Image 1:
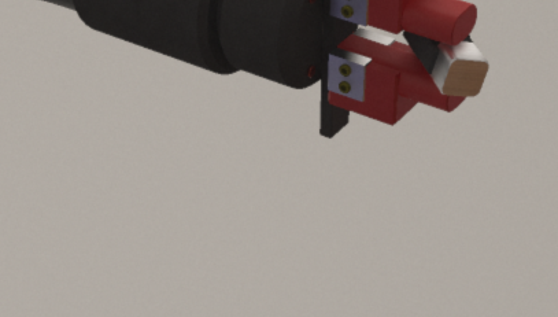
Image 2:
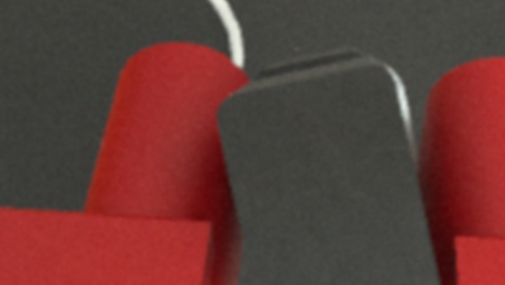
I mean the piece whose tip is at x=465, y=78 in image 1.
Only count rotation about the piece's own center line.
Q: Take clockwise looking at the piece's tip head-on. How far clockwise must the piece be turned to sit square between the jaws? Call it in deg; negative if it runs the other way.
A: -15
